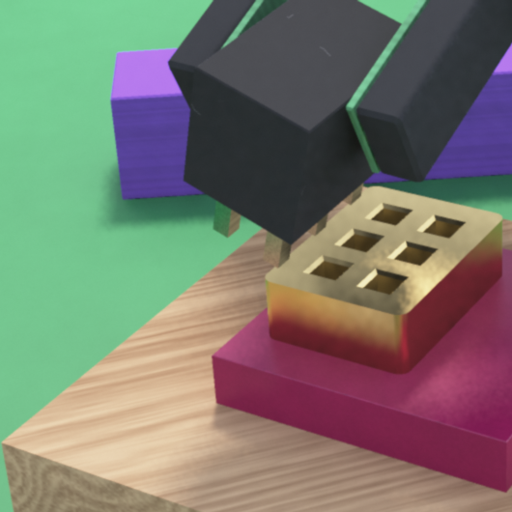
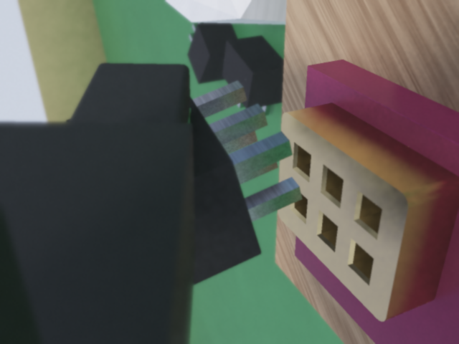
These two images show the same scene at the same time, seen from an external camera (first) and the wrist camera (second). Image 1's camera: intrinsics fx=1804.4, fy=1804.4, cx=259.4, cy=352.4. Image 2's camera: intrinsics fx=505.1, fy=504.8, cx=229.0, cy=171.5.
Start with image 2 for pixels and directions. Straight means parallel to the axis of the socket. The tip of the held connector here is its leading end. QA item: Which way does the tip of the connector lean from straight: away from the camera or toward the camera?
The tip leans 15° toward the camera.
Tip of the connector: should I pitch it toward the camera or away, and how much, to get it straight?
Away, 15°
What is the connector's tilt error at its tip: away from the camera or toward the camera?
The tip is off by 15° toward the camera.
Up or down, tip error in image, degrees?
Up 9°
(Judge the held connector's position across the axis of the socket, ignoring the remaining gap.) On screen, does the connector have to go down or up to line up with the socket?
Down
